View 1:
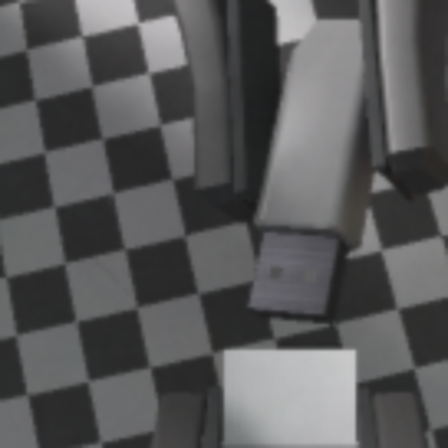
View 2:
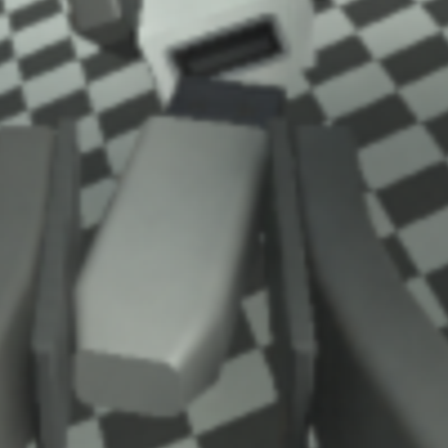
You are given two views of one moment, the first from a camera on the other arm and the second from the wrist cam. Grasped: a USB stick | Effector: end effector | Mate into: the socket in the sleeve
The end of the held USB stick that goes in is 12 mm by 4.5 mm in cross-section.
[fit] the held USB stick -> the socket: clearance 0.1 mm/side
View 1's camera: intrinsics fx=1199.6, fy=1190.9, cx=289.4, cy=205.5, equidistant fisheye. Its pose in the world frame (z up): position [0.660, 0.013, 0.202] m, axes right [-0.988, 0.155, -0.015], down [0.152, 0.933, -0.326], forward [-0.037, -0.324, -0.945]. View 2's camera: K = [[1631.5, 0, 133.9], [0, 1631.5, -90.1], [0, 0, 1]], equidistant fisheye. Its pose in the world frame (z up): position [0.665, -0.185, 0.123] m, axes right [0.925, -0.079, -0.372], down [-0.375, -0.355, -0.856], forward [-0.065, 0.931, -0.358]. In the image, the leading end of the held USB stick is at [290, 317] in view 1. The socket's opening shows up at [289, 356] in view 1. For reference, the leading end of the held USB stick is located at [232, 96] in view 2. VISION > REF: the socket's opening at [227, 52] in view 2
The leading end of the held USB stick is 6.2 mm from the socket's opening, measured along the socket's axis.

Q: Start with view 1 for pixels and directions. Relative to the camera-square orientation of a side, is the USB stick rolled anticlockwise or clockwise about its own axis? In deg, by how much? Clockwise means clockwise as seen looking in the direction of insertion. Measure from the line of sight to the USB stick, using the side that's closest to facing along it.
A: Clockwise, 24°
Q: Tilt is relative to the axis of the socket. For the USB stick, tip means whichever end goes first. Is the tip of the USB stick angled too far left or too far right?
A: Too far left
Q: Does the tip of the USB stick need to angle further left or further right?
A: Further right
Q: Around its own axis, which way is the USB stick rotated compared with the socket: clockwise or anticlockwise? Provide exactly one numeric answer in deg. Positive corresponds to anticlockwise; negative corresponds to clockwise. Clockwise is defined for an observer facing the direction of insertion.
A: -22
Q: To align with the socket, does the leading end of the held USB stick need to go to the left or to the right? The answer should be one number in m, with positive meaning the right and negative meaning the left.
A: -0.0001
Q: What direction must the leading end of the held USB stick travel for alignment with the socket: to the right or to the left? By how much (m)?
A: Left, 0.0001 m
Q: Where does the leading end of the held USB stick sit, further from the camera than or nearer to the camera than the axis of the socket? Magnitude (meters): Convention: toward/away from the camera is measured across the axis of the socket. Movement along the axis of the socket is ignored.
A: Further, 0.0022 m
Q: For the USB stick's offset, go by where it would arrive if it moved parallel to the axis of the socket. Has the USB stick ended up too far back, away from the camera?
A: Yes
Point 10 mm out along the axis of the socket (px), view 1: [289, 287]
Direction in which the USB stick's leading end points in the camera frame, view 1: [-0.19, 0.93, -0.31]
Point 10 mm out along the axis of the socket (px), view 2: [225, 96]
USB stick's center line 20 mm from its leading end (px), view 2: [192, 205]
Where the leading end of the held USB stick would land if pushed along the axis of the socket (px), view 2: [233, 69]
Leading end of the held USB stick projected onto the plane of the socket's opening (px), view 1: [290, 359]
